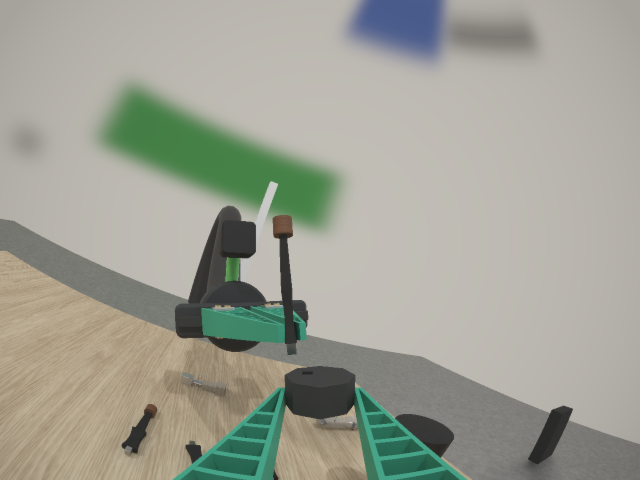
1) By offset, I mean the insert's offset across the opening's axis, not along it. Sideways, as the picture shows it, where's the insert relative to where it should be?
Too far left
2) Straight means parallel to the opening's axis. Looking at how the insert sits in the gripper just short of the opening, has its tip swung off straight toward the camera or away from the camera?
Its tip has swung 7° toward the camera.
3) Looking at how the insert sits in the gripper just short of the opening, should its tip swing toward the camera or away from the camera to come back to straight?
Its tip should swing 7° away from the camera.
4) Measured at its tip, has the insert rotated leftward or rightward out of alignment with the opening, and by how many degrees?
Rightward, 5°
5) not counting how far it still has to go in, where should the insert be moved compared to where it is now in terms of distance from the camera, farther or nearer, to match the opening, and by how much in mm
nearer, 7.4 mm
